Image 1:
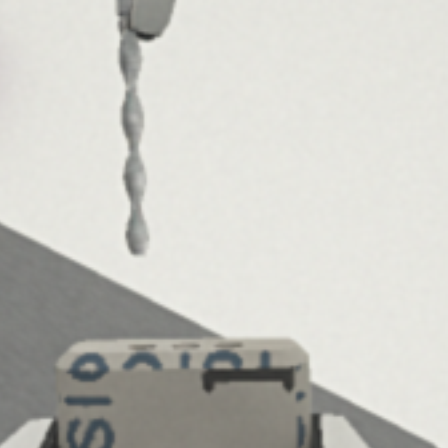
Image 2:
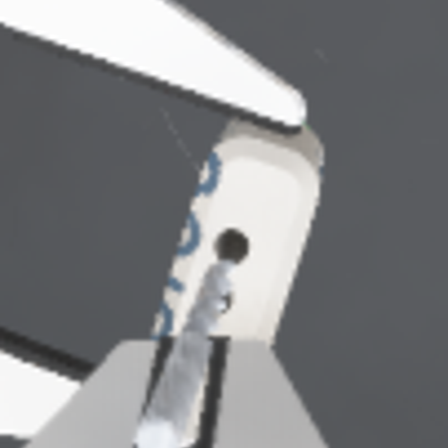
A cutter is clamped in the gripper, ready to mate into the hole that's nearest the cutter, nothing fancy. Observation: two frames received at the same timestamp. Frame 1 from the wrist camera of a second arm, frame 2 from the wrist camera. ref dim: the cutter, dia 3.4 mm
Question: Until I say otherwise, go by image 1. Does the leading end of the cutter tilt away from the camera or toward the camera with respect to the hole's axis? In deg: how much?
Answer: 0 degrees
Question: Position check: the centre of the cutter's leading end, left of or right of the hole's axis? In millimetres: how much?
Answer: Left, 0.1 mm
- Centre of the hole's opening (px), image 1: [142, 346]
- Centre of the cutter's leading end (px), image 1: [138, 254]
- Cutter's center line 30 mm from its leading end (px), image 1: [129, 45]
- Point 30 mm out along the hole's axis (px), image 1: [134, 144]
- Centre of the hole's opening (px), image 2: [231, 246]
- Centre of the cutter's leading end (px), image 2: [222, 270]
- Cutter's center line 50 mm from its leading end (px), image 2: [174, 397]
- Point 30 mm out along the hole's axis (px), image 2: [210, 304]
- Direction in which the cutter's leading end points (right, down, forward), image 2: [0.06, -0.18, 0.98]
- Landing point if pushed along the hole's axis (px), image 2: [231, 246]
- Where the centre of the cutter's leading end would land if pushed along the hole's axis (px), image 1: [141, 346]
